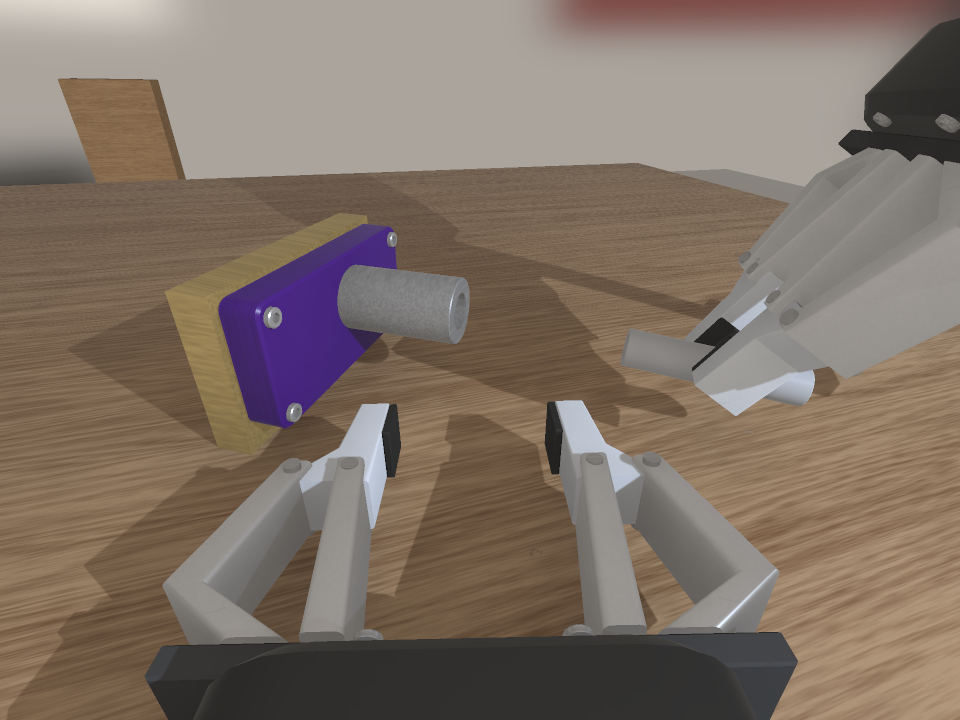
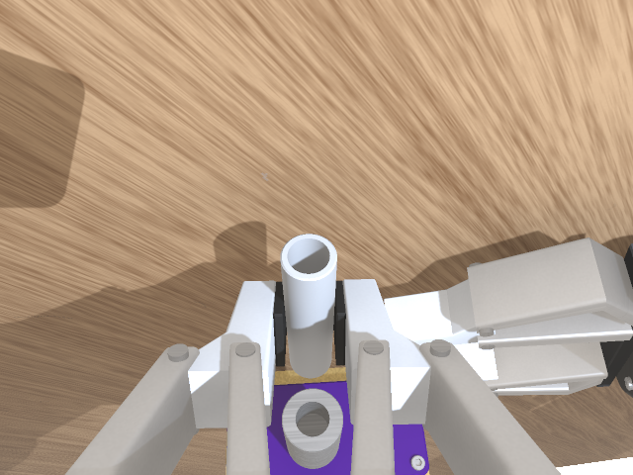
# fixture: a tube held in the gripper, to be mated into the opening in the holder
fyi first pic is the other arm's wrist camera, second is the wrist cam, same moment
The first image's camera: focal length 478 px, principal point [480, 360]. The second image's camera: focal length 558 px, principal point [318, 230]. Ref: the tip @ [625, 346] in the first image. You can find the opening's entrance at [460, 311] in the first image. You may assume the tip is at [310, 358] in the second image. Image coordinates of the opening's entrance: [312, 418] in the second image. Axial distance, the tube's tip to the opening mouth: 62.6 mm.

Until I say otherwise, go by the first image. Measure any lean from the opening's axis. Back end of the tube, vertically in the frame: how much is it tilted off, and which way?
5°, down
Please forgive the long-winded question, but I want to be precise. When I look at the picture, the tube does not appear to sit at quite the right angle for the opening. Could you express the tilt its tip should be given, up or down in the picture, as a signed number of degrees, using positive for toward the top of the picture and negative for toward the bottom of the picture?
-5°
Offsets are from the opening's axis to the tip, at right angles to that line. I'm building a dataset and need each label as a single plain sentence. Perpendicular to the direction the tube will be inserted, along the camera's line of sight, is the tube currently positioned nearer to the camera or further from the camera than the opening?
It is positioned further from the camera.
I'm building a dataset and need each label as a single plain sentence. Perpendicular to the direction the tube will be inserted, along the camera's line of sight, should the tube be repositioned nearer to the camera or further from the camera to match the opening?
It should be repositioned nearer to the camera.
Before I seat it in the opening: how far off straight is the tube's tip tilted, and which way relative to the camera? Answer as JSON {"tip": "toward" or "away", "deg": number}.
{"tip": "toward", "deg": 2}
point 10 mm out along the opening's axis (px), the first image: [485, 314]
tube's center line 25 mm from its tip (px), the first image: [697, 363]
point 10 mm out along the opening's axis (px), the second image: [312, 413]
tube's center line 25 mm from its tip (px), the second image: [309, 322]
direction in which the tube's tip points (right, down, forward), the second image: [0.00, 0.59, 0.80]
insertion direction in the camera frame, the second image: [0.00, 0.52, 0.85]
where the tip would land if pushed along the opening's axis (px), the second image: [311, 406]
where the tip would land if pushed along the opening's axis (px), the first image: [460, 323]
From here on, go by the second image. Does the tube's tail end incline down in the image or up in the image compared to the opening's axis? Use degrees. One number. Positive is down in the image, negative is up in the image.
-5
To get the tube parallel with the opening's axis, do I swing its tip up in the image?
yes
